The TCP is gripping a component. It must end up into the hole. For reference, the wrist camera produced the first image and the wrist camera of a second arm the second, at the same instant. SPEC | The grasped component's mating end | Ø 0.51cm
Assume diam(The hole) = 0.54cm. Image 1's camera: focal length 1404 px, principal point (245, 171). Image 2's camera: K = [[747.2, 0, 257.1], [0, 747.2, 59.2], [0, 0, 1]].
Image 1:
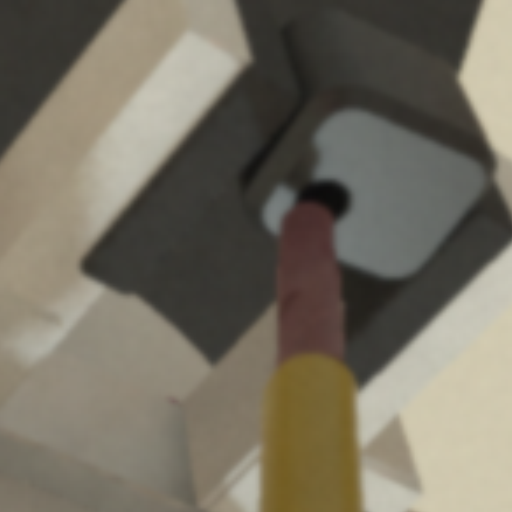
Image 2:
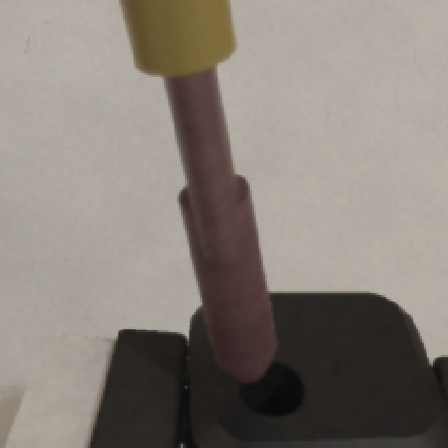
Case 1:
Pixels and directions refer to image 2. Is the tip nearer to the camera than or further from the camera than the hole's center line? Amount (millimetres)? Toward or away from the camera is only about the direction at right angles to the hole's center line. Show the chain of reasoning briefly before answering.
Image 2: tip at (249, 368), hole at (271, 385)
Image 1: tip at (306, 216), hole at (322, 203)
Let g be the gap along the axis, d the offset away from image 2's camera, and s the offset to the right in image 2
s ≈ -2.0 mm
In image 2 it looks 1.0 mm out along the axis: 0.64 g + 0.77 d + 0.02 s = 1.0
In image 1 it looks 0.7 mm out along the axis: 0.62 g - 0.42 d + 0.66 s = 0.7
Solving: g = 2.7 mm, d = -0.9 mm
Final answer: Nearer, 0.9 mm

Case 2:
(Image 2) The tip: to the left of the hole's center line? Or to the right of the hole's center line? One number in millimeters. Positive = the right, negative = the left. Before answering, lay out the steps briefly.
Tip at (249, 368), hole at (271, 385)
Gap along the axis ≈ 2.6 mm
Pushed straight in, it lands at (246, 390)
Its miss has a component of 24.2 px to the left
Scale that way ≈ 12.2 px/mm
Offset = 24.2 / 12.2 = 2.0 mm
Final answer: -2.0

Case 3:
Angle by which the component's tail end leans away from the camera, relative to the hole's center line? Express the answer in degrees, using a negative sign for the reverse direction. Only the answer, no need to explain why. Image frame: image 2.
0

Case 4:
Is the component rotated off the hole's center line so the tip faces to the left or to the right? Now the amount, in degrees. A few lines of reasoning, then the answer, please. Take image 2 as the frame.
Tip at (249, 368)
30 mm back along its center line: (180, 24)
If it were straight, that would be at (289, 28)
The difference has a component of 109.2 px to the left
At about 15.87 px/mm, that's 109.2 / 15.87 = 6.9 mm
Its tail end leans asin(6.9 / 30) = 13° that way, so its tip points to the right
Final answer: Right, 13°

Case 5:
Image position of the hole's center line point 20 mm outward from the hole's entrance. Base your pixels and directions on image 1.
(365, 346)

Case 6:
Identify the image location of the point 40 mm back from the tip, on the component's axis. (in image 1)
(310, 497)

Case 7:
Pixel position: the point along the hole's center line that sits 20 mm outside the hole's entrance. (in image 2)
(299, 189)

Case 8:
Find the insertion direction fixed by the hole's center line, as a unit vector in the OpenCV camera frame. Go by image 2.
[-0.09, 0.89, 0.45]

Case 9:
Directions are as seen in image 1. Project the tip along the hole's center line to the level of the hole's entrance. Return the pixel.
(301, 199)
